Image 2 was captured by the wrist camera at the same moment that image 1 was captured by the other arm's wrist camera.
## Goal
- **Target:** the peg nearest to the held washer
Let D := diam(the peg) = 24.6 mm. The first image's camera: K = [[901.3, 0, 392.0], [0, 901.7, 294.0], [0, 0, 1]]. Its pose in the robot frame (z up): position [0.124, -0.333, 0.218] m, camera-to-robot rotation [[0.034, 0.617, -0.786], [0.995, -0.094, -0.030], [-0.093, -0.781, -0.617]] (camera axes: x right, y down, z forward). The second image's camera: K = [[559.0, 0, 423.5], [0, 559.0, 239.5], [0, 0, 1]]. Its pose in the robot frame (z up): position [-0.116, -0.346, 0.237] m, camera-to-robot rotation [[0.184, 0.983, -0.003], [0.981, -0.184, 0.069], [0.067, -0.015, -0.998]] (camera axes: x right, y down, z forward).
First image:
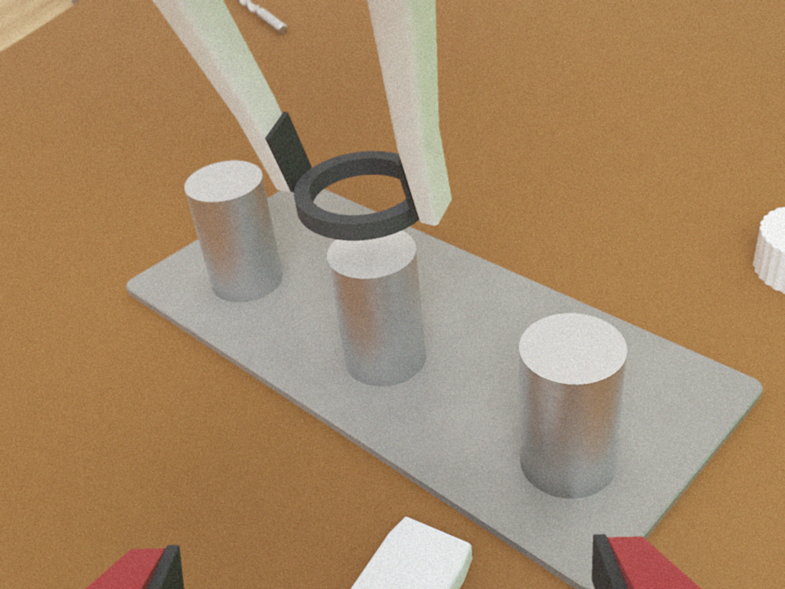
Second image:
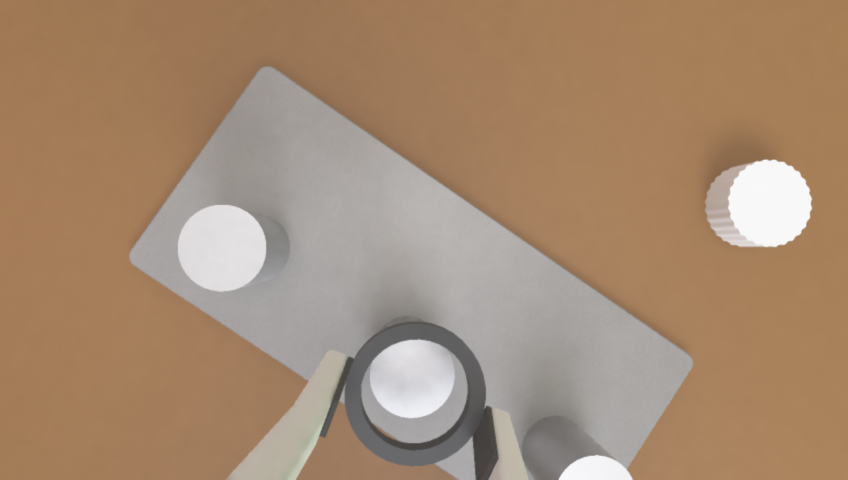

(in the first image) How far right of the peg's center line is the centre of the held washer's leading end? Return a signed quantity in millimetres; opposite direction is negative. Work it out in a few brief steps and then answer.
Leading end at [364, 202], peg at [371, 251]
Gap along the axis ≈ 16.0 mm
Pushed straight on, it lands at [370, 251]
Its miss has a component of 0.7 px left
Scale that way ≈ 3.65 px/mm
Offset = 0.7 / 3.65 = 0.2 mm
Answer: -0.2
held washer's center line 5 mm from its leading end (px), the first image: [362, 186]
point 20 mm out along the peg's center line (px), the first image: [363, 188]
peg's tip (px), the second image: [412, 375]
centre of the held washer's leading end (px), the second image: [414, 389]
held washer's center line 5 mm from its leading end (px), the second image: [415, 394]
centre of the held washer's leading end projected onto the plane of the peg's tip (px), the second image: [411, 375]
